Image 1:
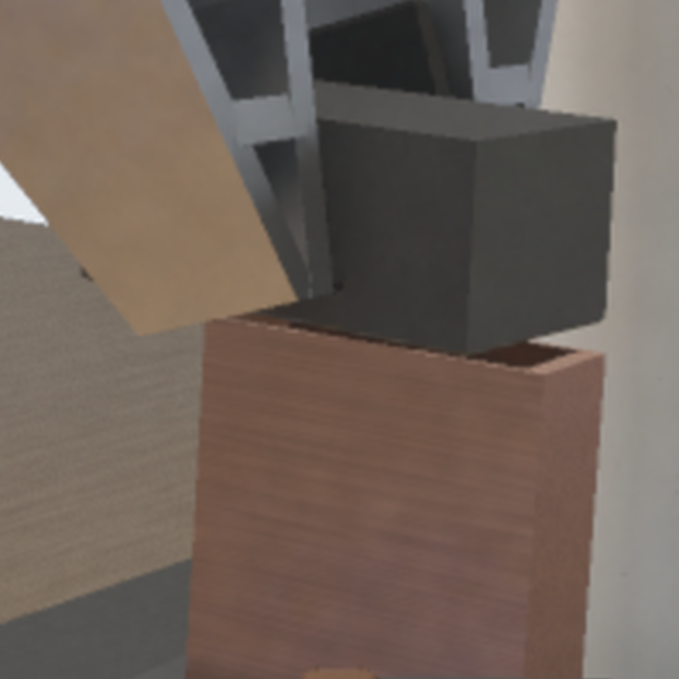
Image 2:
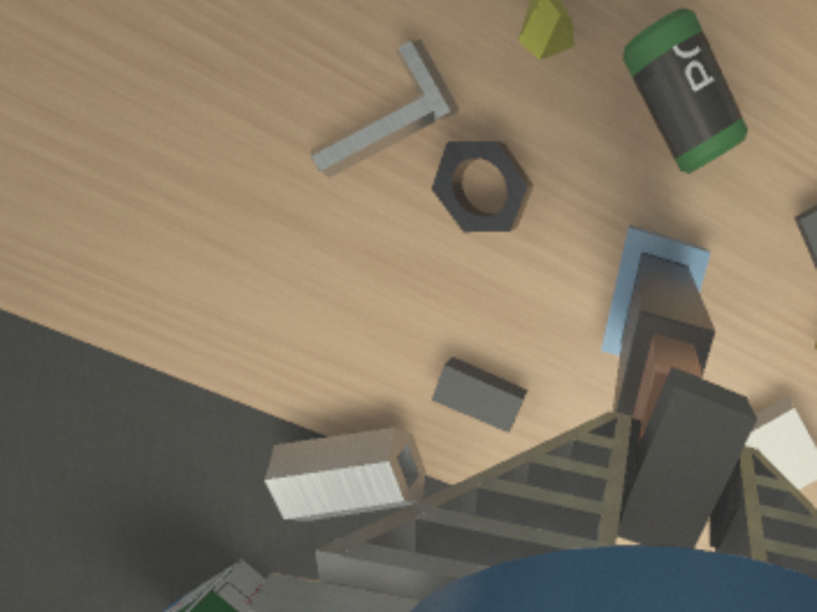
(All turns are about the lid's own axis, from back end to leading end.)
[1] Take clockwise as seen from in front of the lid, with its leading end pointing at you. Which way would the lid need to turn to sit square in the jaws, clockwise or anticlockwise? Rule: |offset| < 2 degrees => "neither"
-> clockwise
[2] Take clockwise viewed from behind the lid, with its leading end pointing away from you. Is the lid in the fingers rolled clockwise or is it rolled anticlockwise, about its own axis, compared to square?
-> clockwise
